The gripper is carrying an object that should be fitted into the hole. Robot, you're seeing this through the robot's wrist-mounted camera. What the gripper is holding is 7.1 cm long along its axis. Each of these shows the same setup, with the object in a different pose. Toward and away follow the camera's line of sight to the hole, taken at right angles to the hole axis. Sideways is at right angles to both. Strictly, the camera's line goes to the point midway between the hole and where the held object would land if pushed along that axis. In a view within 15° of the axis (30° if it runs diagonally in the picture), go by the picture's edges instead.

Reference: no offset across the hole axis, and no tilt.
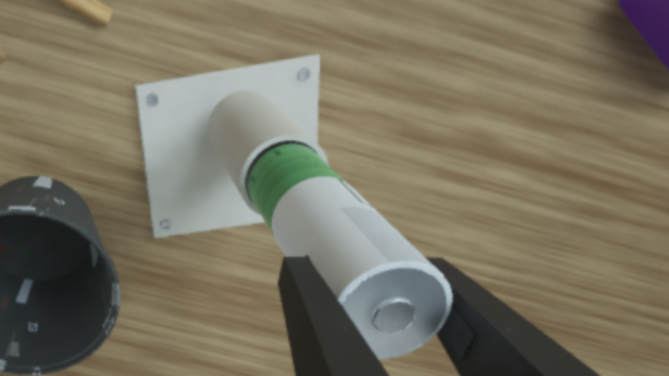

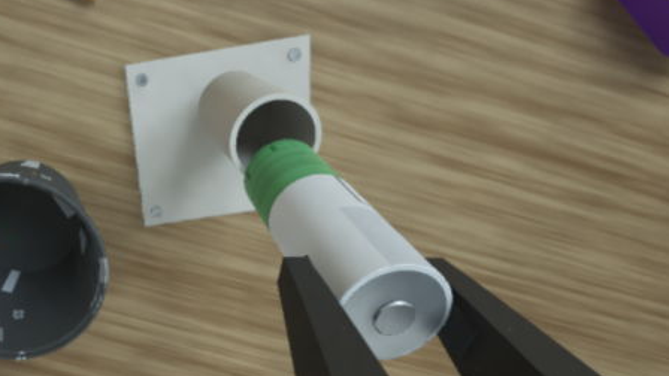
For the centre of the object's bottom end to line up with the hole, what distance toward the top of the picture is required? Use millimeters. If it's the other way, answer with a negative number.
10

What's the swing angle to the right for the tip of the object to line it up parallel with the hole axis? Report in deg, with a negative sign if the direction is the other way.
1

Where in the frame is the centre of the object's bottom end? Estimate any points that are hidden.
(281, 176)

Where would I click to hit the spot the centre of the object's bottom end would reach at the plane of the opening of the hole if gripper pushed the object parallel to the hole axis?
(279, 174)

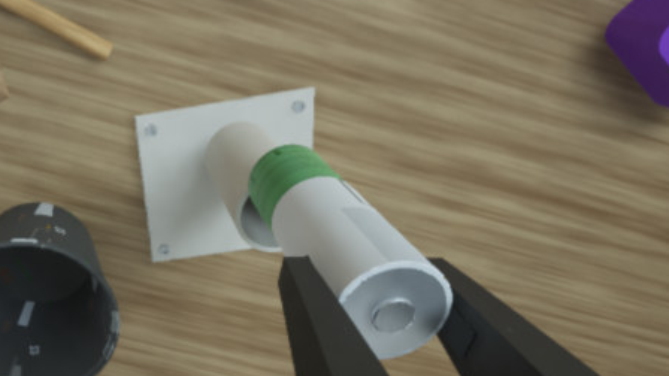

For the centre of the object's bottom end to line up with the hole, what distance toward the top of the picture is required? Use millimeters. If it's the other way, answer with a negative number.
-11

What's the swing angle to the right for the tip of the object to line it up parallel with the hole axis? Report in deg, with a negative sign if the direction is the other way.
0

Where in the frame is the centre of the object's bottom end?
(285, 180)

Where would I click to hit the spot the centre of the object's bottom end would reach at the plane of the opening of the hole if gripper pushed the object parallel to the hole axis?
(283, 178)

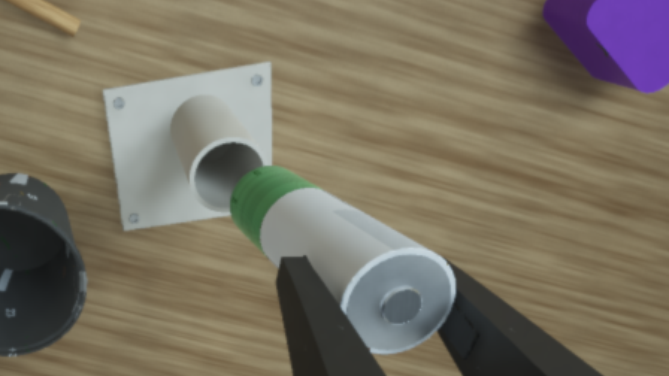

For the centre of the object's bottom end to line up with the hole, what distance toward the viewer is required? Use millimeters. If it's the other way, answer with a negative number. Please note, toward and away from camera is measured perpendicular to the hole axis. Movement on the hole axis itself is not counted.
4

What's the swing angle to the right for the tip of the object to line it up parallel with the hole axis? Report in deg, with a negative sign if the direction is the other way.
8

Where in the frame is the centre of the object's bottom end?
(265, 201)

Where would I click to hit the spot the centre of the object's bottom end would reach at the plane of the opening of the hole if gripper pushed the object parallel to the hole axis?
(249, 176)

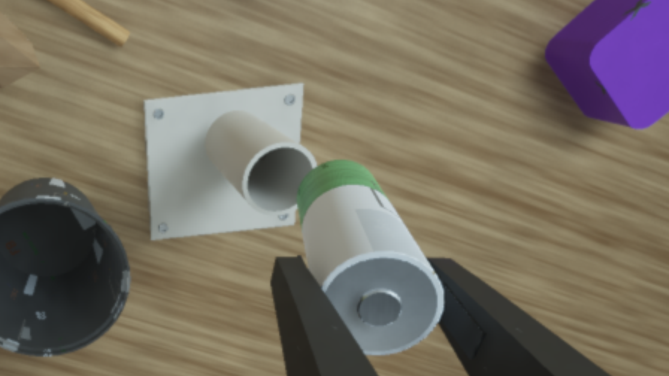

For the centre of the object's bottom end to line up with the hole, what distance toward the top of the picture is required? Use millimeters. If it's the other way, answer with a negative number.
-4

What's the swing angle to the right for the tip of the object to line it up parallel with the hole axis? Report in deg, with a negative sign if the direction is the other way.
-17

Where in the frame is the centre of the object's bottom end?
(336, 196)

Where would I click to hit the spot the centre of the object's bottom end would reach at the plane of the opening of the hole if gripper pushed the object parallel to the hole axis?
(296, 167)

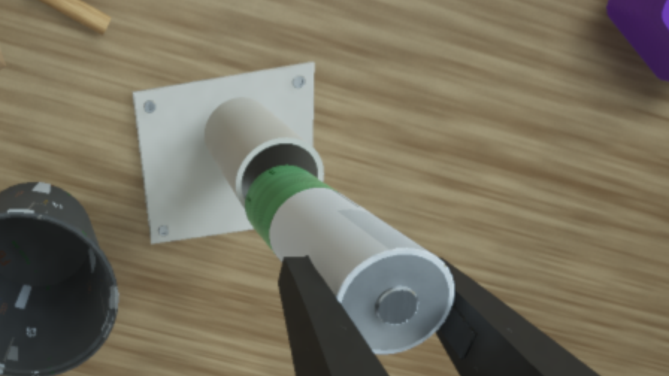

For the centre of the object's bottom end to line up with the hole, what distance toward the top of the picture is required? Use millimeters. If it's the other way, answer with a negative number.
5

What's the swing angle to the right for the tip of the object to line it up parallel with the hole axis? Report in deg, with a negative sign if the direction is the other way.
0

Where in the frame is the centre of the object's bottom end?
(281, 201)

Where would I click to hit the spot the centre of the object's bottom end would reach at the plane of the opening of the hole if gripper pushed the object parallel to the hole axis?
(277, 197)

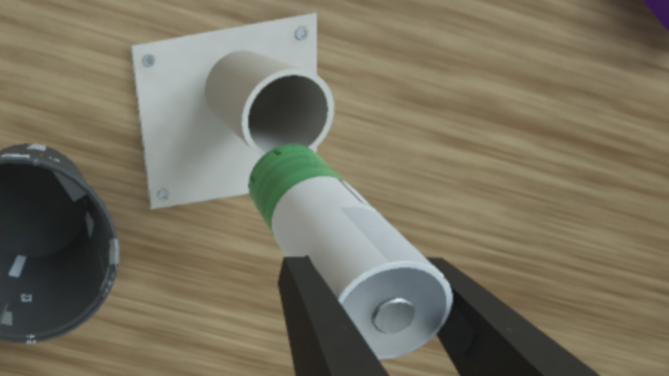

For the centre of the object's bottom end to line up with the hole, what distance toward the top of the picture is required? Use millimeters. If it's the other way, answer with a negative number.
17

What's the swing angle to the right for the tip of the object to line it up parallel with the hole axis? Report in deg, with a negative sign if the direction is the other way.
-1

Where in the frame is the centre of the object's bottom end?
(285, 180)

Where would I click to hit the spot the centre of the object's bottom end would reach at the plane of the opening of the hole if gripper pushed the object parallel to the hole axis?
(282, 177)

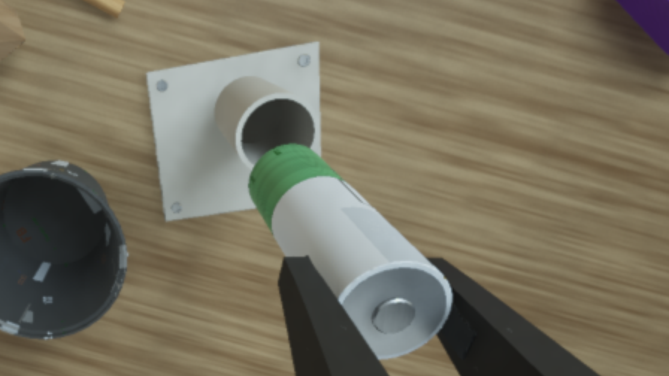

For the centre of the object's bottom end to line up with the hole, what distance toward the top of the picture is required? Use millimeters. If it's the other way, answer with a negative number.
9

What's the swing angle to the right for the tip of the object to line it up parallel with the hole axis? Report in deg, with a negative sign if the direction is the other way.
4

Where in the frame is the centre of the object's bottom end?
(285, 180)

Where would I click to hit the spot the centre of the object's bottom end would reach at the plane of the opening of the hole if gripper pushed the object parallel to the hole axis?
(272, 165)
